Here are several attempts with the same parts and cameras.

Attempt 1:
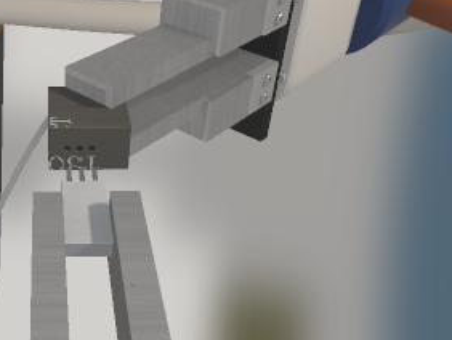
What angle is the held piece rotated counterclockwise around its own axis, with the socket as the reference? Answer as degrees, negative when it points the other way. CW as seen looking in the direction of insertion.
0

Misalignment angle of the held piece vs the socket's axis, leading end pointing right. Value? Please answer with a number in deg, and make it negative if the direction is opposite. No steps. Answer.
0
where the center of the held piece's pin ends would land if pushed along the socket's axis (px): (79, 148)

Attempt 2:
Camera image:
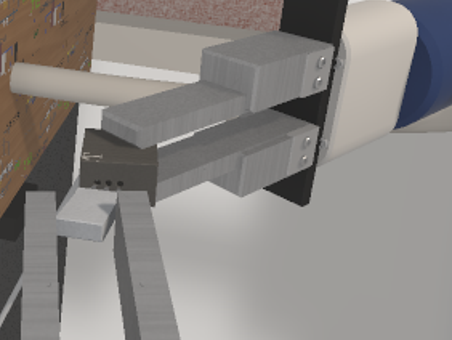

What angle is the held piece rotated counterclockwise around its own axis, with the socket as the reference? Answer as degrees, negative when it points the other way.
0

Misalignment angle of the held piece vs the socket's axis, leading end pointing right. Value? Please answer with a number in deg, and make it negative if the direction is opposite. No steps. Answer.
10
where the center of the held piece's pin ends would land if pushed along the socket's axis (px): (108, 162)

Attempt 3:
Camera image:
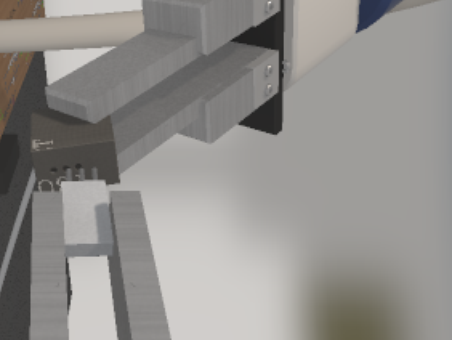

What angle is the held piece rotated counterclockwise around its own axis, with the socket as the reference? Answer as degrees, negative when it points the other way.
-7

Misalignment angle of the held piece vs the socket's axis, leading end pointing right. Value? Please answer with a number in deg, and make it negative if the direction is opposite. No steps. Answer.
0
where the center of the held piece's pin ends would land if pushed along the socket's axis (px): (80, 162)

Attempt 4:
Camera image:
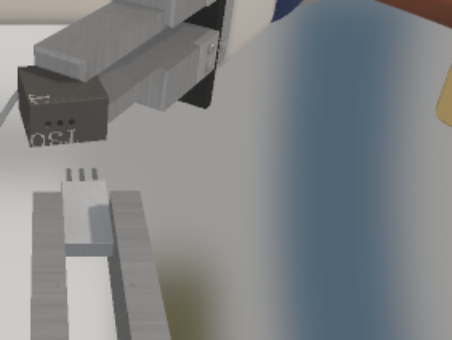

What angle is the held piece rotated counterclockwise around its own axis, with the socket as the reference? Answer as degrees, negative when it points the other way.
0

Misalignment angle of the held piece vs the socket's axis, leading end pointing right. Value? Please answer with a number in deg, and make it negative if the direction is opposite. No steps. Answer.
9
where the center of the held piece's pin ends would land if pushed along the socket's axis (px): (68, 135)

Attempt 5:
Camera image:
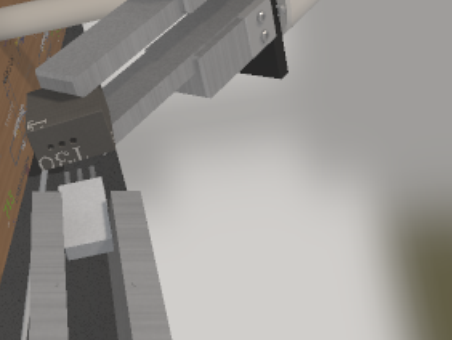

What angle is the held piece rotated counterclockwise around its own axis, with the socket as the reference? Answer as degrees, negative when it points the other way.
-5

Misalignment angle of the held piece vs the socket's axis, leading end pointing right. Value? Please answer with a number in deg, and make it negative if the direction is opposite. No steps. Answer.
-2
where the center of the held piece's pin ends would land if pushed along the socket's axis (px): (76, 140)

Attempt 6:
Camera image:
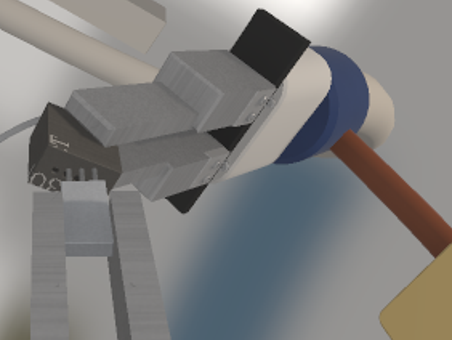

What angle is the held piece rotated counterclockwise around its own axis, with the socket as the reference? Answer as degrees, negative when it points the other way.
25

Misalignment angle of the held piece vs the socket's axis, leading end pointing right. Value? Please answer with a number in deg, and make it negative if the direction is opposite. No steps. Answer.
0
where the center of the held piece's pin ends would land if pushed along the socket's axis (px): (80, 155)

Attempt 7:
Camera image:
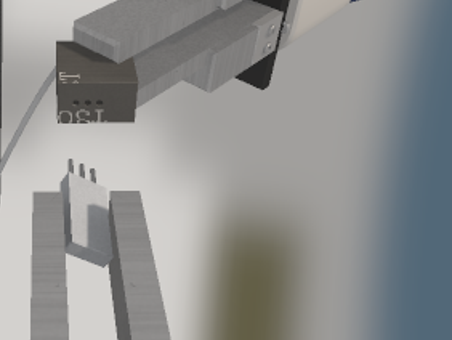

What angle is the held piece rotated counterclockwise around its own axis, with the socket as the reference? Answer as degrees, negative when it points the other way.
-30

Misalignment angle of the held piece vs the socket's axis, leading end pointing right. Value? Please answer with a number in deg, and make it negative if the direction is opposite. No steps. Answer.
0
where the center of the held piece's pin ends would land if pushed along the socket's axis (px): (77, 114)

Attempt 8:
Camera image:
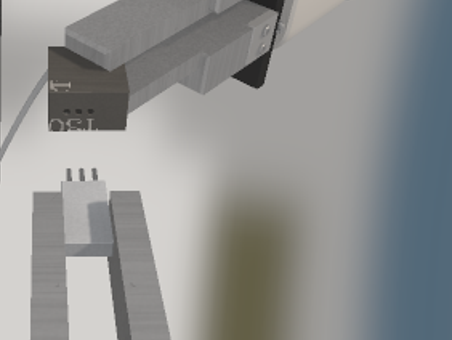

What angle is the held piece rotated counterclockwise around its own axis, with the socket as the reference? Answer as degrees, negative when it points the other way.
0

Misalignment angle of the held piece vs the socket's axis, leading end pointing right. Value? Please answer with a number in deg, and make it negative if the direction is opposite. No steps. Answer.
-1
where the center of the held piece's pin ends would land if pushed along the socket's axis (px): (78, 121)
